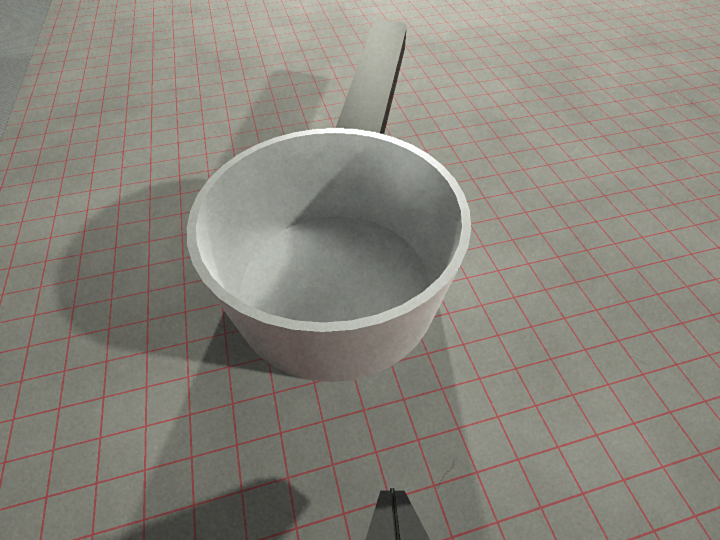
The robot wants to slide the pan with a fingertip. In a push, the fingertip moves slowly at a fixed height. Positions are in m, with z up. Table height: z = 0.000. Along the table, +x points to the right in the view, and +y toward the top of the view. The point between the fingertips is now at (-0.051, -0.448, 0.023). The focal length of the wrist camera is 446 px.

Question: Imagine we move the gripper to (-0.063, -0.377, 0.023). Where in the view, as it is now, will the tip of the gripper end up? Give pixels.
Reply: (353, 308)

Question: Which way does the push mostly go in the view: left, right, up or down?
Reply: up

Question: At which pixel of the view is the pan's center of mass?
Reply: (338, 242)

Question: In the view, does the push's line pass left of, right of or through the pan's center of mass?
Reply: Through it

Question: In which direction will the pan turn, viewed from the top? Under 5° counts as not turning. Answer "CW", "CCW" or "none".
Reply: none
